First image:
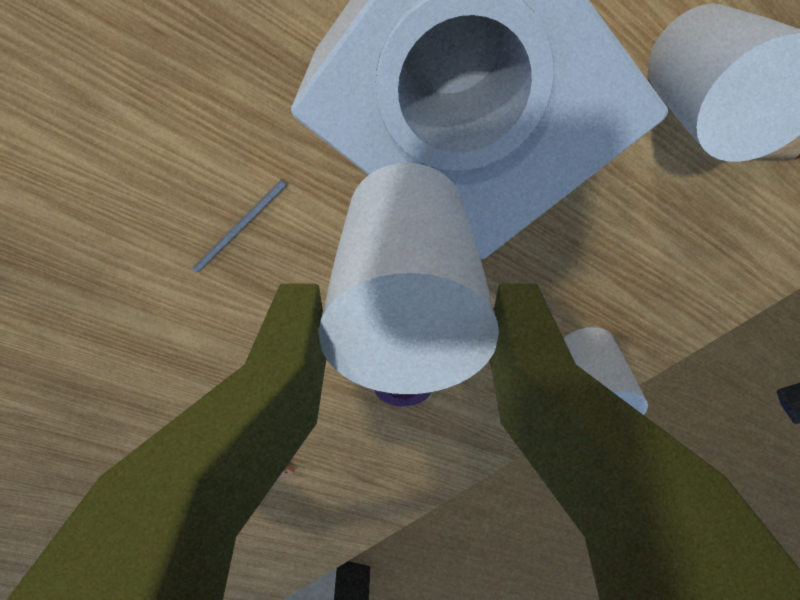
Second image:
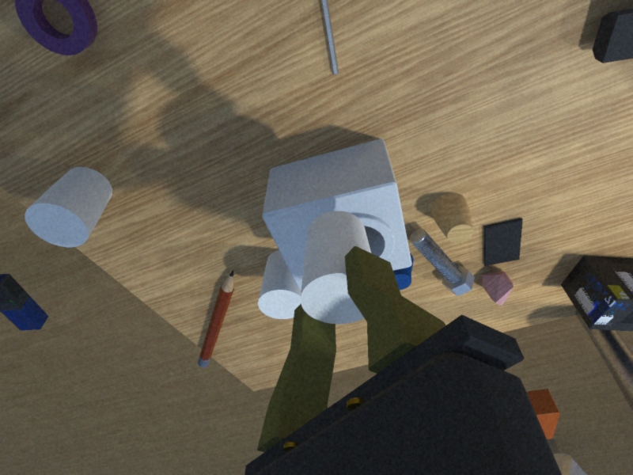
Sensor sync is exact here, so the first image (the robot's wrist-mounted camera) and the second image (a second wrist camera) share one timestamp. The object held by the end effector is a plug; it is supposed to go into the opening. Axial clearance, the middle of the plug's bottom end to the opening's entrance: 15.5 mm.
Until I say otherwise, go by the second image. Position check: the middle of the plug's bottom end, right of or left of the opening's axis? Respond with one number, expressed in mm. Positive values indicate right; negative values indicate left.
-9.7
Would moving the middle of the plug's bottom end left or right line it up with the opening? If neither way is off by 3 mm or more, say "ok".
right
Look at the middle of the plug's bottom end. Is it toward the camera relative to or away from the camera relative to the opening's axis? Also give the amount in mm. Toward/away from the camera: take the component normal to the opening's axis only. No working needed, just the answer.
toward, 24.4 mm
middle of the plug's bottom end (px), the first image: [406, 215]
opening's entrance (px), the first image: [464, 90]
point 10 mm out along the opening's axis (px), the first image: [468, 108]
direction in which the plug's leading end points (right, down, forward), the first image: [0.00, -0.69, 0.73]
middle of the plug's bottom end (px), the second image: [336, 233]
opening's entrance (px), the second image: [357, 246]
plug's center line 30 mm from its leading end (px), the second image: [339, 282]
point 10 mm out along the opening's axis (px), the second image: [358, 259]
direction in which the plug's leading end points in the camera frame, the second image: [0.00, -0.67, 0.75]
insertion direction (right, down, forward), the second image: [0.00, -0.67, 0.75]
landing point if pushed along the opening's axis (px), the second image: [335, 212]
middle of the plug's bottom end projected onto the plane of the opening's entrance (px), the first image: [405, 181]
